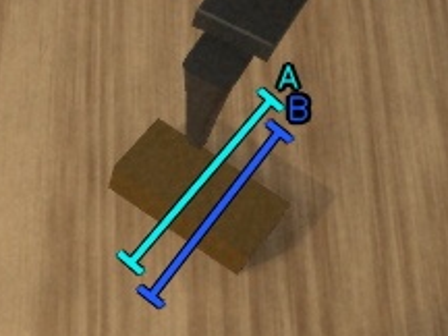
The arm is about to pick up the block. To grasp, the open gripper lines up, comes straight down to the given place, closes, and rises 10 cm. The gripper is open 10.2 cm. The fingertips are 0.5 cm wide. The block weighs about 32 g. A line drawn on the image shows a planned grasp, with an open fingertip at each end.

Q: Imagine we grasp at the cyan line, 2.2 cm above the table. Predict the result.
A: The fingers miss it, and close on air.
